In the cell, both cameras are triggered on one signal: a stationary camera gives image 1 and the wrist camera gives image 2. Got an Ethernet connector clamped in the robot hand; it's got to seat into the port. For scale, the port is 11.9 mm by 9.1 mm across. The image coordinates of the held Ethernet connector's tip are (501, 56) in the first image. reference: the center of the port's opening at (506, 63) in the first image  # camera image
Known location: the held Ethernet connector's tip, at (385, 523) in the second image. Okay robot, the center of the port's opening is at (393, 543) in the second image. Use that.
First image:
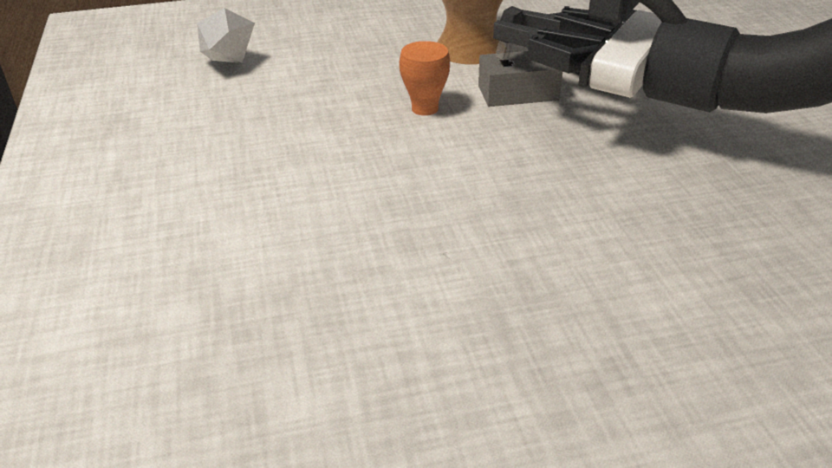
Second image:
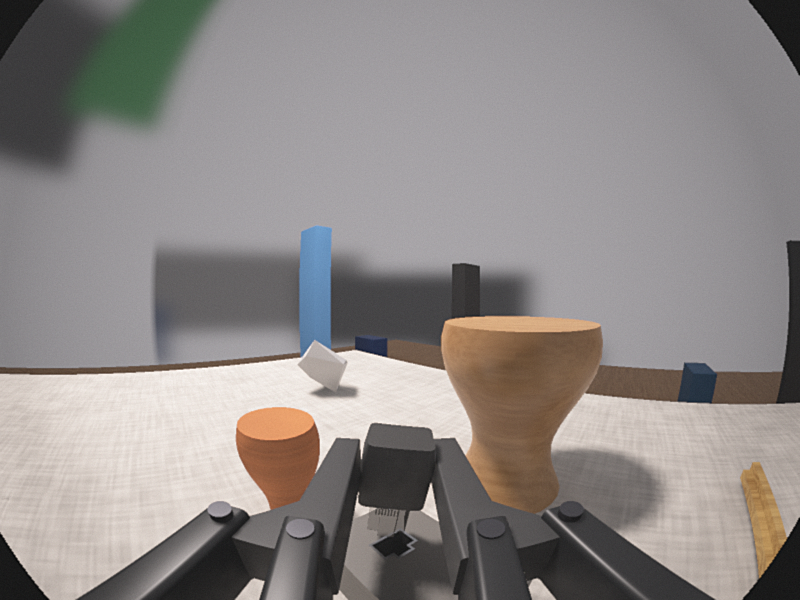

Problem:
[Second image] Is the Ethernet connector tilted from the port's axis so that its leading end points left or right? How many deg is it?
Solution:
left, 6 degrees
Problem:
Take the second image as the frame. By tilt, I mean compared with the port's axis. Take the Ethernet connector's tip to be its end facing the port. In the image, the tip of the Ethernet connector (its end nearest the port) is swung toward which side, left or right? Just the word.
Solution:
left
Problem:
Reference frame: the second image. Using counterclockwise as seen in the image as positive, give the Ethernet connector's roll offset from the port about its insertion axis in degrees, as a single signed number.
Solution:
-40
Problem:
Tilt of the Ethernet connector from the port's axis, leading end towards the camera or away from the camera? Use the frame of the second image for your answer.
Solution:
away
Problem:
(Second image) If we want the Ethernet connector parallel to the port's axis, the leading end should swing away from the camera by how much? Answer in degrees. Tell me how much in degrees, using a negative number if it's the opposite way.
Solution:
-8
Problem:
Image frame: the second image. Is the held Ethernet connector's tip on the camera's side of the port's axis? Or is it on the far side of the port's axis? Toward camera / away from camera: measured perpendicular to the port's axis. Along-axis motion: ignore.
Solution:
far side
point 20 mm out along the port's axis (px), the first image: (507, 39)
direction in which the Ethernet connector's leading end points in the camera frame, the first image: [-0.17, 0.78, 0.60]
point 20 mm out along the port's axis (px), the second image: (393, 501)
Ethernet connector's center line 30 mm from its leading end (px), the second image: (397, 460)
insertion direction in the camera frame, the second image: [-0.01, 1.00, 0.01]
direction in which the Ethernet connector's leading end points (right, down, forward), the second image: [-0.12, 0.98, 0.15]
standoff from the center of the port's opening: 6.4 mm
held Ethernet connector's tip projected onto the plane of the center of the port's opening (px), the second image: (386, 536)
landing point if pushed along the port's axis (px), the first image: (501, 63)
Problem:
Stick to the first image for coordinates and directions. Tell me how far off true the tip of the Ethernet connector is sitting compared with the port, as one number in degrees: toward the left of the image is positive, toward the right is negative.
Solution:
10°
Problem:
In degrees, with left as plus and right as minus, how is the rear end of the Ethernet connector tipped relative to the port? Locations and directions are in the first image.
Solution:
-10°
